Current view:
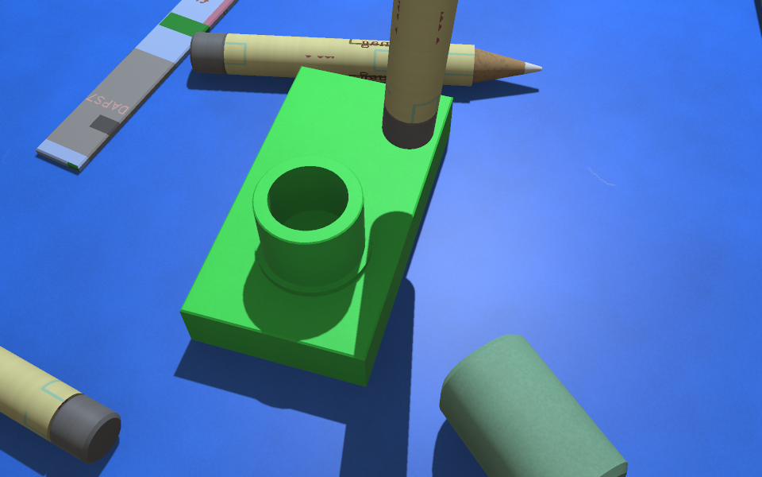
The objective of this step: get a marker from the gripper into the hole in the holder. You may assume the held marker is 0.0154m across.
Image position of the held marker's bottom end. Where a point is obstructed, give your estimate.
(407, 129)
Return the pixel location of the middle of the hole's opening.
(307, 197)
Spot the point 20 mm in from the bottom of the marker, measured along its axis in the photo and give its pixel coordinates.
(413, 85)
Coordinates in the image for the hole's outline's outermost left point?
(267, 199)
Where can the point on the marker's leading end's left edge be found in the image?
(385, 130)
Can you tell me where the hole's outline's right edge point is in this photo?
(348, 195)
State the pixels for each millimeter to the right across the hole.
3.6
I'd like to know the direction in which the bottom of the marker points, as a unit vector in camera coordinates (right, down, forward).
[-0.05, 0.48, 0.87]
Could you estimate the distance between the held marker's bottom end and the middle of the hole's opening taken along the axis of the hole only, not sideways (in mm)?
2
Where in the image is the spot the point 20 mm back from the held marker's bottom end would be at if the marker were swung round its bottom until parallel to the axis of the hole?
(409, 80)
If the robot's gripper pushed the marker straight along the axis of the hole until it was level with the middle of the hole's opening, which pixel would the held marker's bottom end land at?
(407, 135)
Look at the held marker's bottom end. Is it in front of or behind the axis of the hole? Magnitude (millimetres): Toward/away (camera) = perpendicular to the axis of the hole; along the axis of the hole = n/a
22 mm behind
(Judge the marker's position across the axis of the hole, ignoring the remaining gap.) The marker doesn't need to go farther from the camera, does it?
No, it doesn't.
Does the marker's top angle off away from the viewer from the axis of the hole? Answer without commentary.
No
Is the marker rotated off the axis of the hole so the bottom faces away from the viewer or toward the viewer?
Away
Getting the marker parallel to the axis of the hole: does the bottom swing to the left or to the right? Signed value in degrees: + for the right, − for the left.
3
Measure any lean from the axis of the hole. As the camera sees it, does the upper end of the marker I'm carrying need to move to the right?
No
